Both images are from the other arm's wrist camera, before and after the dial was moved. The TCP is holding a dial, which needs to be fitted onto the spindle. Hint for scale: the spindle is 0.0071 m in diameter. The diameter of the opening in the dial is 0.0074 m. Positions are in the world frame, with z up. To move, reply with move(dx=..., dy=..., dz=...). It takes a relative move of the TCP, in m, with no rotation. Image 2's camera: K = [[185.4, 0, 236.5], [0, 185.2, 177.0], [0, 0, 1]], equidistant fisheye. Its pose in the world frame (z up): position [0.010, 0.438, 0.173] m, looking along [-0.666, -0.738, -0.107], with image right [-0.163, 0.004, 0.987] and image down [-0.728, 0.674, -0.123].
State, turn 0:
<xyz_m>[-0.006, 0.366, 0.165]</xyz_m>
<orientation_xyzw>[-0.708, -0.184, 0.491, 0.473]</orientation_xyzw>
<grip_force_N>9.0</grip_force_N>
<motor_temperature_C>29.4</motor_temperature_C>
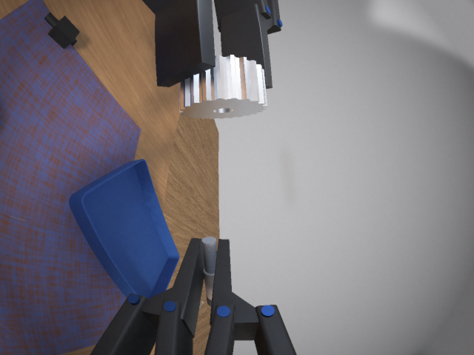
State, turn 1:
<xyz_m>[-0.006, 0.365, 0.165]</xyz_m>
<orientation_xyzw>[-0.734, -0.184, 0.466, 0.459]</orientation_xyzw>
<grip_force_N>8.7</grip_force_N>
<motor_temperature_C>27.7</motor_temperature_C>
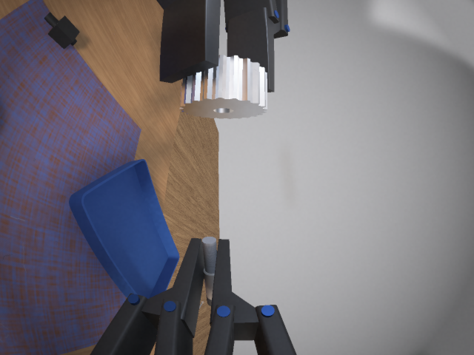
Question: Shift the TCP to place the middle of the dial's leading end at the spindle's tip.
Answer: move(dx=-0.054, dy=0.022, dz=-0.018)
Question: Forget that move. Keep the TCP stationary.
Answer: move(dx=0.000, dy=0.000, dz=0.000)
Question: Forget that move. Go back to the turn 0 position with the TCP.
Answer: move(dx=0.000, dy=0.001, dz=0.000)
